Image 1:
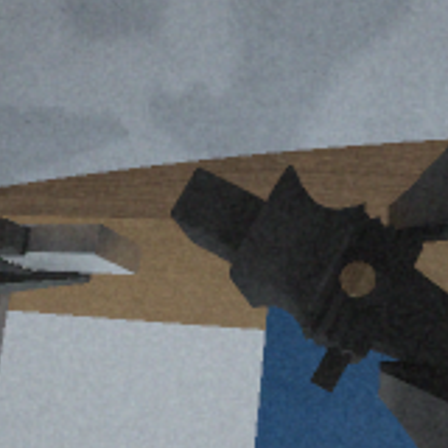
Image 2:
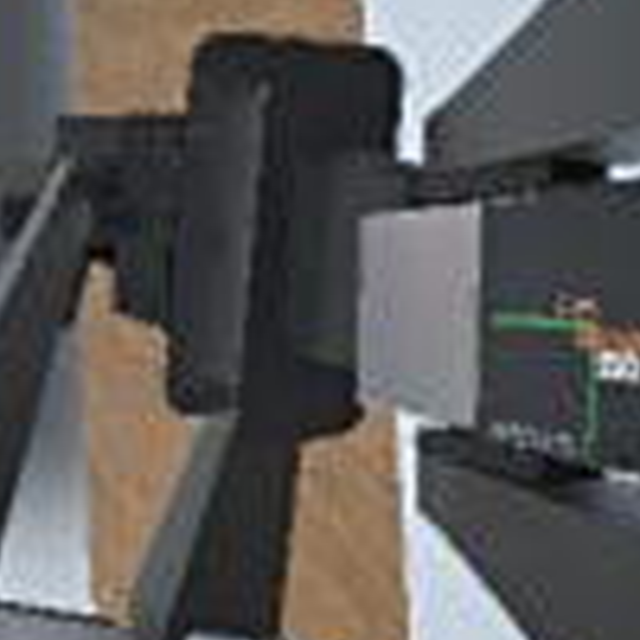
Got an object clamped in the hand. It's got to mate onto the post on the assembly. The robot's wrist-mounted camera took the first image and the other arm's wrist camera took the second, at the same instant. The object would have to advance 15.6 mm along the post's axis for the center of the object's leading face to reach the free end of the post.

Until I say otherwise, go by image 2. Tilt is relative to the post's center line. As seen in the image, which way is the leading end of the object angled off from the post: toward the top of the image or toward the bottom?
bottom
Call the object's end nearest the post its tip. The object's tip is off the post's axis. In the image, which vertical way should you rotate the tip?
Up
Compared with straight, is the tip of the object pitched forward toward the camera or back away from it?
The tip is pitched back away from the camera.
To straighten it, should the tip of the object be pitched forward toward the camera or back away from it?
The tip should be pitched forward toward the camera.
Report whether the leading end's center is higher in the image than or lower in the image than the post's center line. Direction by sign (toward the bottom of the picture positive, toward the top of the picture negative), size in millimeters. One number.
-4
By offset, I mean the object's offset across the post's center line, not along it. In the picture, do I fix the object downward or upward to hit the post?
Fix it downward in the picture.
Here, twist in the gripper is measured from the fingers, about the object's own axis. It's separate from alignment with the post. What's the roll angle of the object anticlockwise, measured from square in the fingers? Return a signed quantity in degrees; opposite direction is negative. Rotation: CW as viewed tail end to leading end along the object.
-11
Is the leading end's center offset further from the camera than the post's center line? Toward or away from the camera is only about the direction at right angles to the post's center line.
Yes
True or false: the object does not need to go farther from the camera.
True
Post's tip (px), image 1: (120, 250)
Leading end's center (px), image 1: (194, 206)
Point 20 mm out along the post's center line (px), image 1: (199, 252)
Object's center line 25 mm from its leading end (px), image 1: (289, 257)
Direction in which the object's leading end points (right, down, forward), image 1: [-0.86, -0.47, 0.18]
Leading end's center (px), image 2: (432, 276)
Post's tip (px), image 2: (389, 310)
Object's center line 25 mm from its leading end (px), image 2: (298, 240)
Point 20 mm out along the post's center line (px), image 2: (329, 306)
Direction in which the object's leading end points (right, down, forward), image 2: [0.58, 0.22, -0.78]
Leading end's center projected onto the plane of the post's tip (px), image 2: (487, 276)
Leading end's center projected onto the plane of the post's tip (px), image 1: (135, 207)
